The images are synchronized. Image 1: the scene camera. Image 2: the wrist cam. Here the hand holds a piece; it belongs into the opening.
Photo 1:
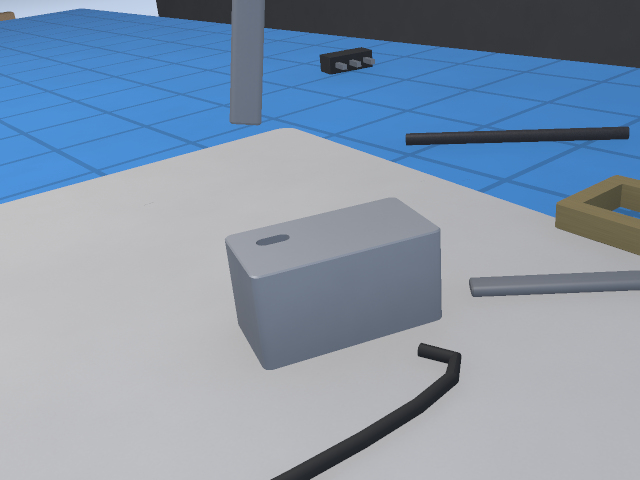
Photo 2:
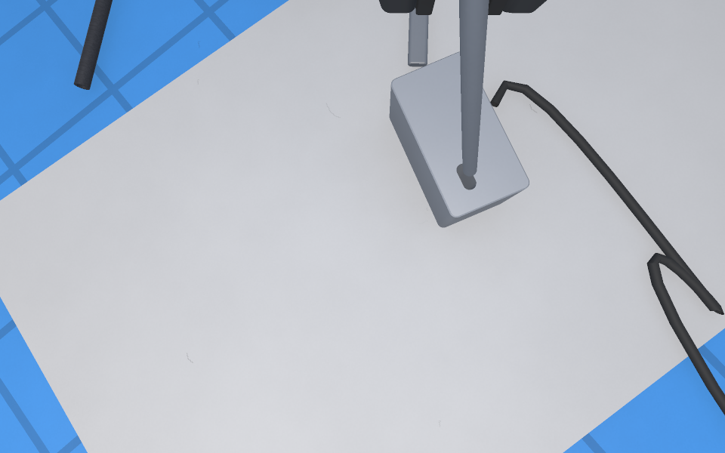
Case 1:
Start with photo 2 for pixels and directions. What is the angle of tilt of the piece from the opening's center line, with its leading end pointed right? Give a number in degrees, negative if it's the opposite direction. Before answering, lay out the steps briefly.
Leading end at (469, 161)
50 mm back along its center line: (472, 25)
If it were straight, that would be at (549, 58)
The difference has a component of 71.1 px left
At about 6.93 px/mm, that's 71.1 / 6.93 = 10.3 mm
Its back end leans asin(10.3 / 50) = 12° that way, so its leading end points right
Answer: 12

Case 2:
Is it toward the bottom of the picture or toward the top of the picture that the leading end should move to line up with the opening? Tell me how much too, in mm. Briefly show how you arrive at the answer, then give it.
Leading end at (469, 161), opening at (466, 176)
Gap along the axis ≈ 33.1 mm
Pushed straight in, it lands at (448, 188)
Its miss has a component of 12.1 px toward the bottom of the picture
Scale that way ≈ 2.72 px/mm
Offset = 12.1 / 2.72 = 4.4 mm
Answer: 4.4 mm up

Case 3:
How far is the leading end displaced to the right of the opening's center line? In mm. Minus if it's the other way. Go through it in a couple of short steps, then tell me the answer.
Leading end at (469, 161), opening at (466, 176)
Gap along the axis ≈ 33.1 mm
Pushed straight in, it lands at (448, 188)
Its miss has a component of 18.4 px left
Scale that way ≈ 2.82 px/mm
Offset = 18.4 / 2.82 = 6.5 mm
Answer: -6.5

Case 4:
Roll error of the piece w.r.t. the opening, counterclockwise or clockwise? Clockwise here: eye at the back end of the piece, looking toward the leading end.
Clockwise

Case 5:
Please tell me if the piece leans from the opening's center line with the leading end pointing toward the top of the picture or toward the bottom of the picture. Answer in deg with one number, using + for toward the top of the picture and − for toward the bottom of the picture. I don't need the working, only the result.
-7

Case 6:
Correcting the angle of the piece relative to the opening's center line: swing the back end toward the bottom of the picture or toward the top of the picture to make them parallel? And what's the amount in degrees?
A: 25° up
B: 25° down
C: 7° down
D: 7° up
C
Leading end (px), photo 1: (245, 124)
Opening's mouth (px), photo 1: (272, 239)
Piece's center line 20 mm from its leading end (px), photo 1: (247, 50)
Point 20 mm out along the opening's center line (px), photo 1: (264, 175)
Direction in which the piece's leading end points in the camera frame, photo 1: [-0.05, 0.97, 0.23]
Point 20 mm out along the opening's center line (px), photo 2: (480, 159)
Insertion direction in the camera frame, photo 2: [0.05, 0.13, 0.99]
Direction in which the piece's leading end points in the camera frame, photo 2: [0.25, 0.25, 0.93]
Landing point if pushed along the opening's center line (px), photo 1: (260, 231)

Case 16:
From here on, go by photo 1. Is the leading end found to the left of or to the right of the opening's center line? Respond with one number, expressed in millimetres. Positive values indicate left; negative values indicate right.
3.5

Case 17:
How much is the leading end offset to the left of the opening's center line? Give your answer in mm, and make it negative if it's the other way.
3.5
